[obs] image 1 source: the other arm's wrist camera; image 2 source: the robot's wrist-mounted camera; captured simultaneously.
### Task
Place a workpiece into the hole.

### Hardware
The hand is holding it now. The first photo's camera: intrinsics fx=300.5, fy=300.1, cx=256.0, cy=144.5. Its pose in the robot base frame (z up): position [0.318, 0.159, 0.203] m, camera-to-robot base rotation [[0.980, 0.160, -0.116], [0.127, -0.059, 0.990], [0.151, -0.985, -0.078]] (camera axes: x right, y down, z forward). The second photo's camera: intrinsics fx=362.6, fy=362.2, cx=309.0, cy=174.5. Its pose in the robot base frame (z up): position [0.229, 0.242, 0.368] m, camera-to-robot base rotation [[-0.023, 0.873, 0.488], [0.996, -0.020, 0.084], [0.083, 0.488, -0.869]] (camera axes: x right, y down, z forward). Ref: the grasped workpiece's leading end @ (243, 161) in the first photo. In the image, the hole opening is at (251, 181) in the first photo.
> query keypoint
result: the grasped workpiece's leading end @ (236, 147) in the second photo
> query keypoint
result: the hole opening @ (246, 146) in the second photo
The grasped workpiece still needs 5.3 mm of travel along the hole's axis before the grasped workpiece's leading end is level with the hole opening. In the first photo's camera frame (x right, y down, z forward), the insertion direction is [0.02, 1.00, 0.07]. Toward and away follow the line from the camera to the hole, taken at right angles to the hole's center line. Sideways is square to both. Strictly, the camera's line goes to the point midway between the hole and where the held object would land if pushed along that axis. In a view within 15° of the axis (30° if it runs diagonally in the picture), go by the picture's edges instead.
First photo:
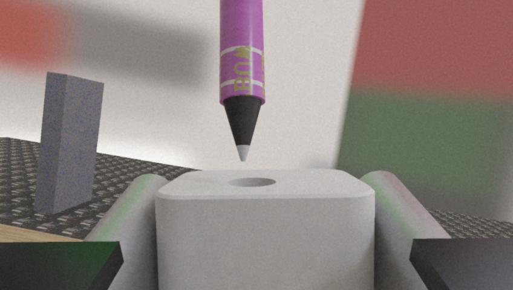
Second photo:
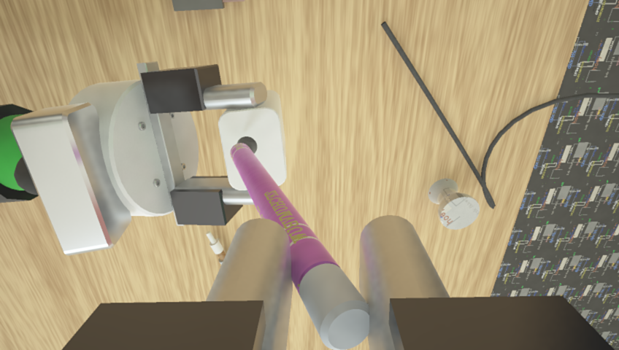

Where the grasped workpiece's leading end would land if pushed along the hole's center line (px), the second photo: (238, 144)
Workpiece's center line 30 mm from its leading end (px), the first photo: (241, 31)

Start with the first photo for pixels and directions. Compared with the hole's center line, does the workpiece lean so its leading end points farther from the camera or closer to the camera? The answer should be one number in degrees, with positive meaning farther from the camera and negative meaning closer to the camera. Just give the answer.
-14

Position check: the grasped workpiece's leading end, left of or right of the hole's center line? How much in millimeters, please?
Left, 2 mm

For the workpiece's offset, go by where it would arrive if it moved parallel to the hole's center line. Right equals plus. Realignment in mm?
2 mm
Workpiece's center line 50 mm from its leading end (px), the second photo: (254, 174)
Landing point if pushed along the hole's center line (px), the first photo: (243, 186)

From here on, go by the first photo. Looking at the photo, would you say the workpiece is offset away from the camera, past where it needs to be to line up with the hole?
No

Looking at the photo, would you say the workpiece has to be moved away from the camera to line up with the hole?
Yes
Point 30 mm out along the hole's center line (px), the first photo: (249, 46)
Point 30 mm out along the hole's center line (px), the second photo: (241, 163)

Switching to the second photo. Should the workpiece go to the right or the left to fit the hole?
It should go to the right.

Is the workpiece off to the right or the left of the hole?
It's off to the left.

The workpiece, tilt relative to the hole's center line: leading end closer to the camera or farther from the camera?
Farther

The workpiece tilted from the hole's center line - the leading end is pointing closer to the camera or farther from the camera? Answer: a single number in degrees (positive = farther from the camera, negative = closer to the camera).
8
